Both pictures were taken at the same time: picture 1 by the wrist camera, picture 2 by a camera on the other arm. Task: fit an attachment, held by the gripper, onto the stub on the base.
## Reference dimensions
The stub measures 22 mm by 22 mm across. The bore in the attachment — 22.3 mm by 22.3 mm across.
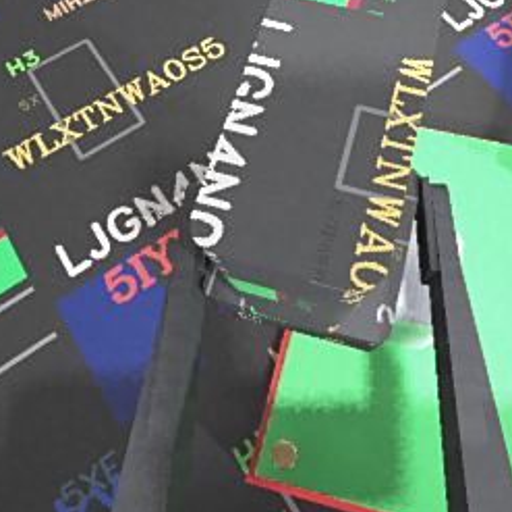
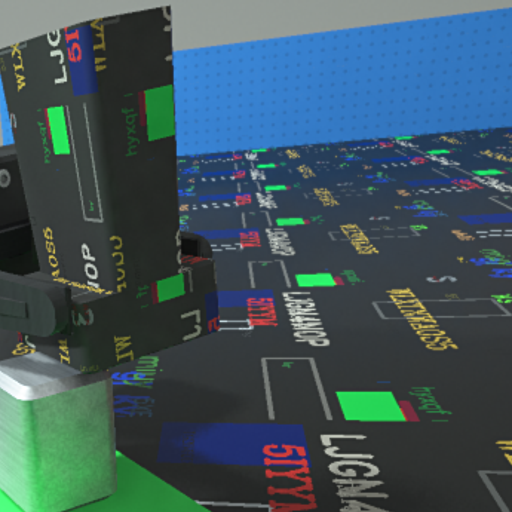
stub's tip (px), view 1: [406, 263]
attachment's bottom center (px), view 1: [315, 251]
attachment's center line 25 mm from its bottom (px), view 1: [319, 209]
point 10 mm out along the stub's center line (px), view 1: [413, 247]
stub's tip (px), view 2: [45, 365]
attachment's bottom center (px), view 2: [114, 335]
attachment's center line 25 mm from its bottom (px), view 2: [99, 222]
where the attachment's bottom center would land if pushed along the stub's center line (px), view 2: [114, 343]
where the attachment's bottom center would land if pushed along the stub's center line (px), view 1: [315, 253]
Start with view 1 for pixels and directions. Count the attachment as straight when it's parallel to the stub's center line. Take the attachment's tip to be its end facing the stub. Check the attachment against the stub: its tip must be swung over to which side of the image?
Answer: Right
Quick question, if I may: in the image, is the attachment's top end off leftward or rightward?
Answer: It is off 4° rightward.
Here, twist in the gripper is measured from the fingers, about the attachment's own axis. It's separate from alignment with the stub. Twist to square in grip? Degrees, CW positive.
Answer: -15°
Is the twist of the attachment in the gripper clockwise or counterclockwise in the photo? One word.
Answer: clockwise
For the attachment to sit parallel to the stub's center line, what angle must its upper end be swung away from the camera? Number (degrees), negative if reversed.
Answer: 2
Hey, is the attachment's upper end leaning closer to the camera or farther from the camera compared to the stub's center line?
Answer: closer
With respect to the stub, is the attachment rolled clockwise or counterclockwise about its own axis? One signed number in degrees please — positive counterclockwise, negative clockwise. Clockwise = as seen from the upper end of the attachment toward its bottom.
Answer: -1
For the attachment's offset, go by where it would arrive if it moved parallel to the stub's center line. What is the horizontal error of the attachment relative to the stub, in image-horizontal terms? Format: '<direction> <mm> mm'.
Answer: left 19 mm
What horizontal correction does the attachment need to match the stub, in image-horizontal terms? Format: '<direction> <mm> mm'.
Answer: right 19 mm
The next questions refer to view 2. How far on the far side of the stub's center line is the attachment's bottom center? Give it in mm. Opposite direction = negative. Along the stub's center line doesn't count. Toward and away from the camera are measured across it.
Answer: 11
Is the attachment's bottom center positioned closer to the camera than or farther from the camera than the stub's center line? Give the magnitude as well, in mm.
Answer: 11 mm farther
